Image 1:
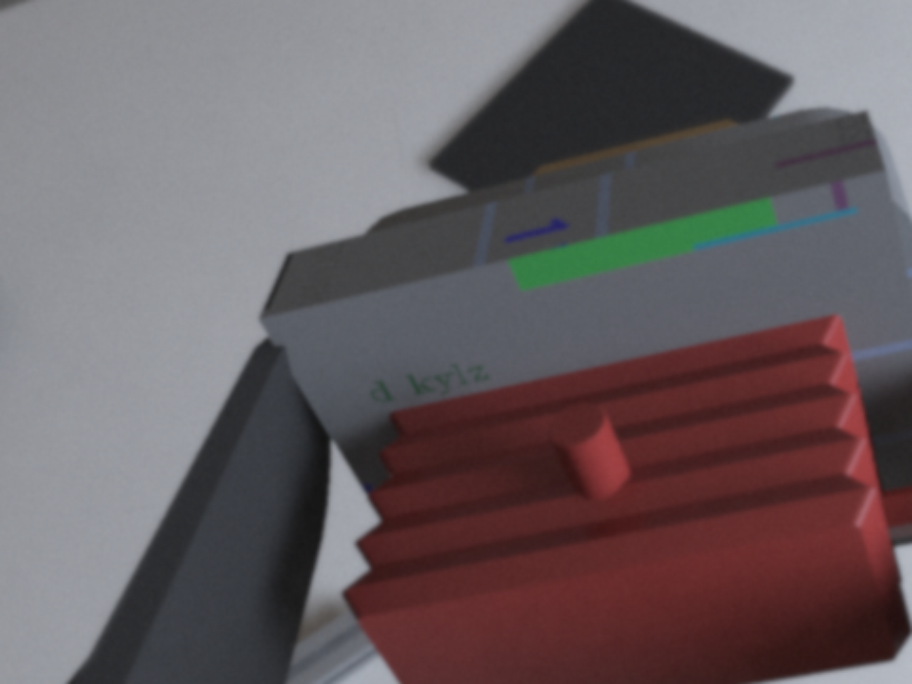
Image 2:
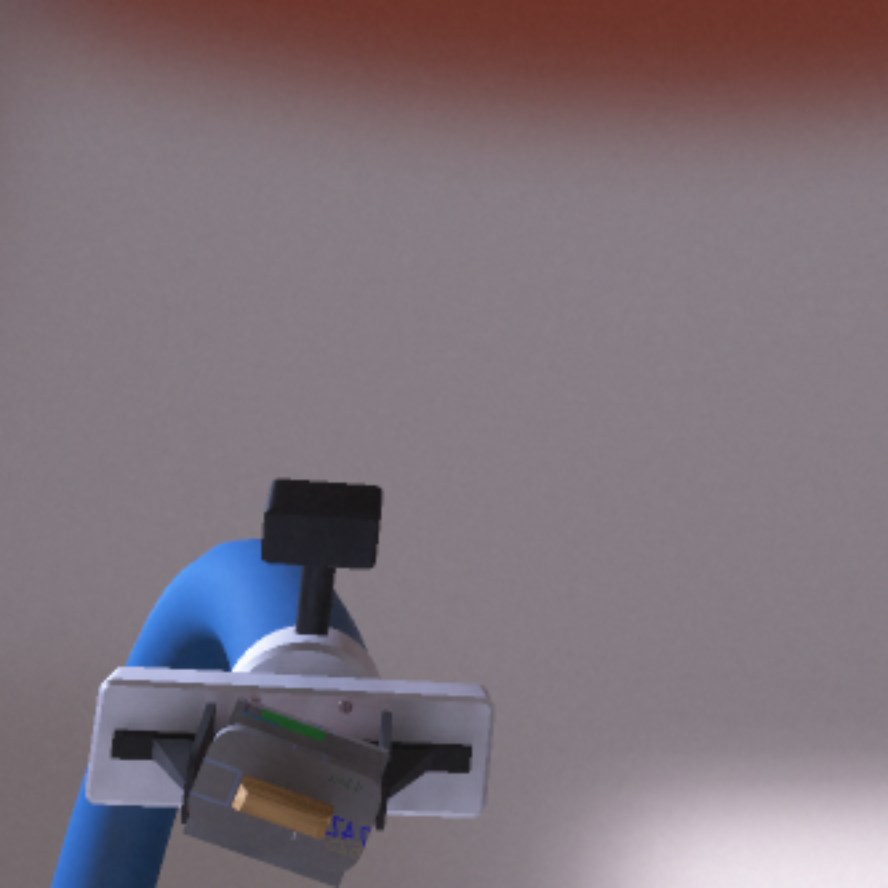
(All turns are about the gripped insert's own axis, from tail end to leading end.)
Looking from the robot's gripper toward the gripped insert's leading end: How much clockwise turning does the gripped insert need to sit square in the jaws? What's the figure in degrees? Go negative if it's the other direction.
16
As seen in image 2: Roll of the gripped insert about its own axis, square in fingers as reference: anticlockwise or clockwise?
clockwise
